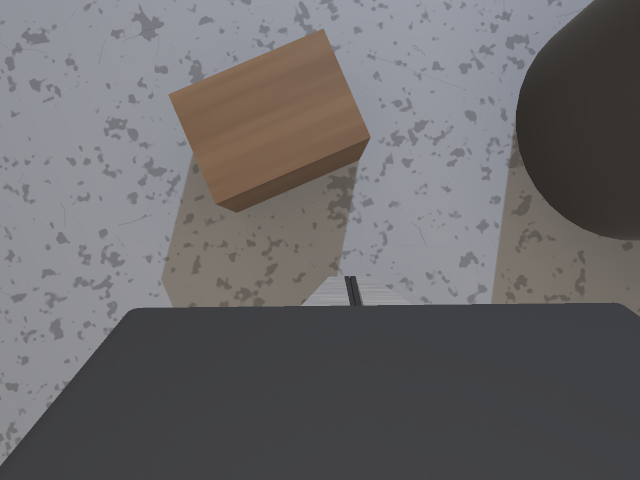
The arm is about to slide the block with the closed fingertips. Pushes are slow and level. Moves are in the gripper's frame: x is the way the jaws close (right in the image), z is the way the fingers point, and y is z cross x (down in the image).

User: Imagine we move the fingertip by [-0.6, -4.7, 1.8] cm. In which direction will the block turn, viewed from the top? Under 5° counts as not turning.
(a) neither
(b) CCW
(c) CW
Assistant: b
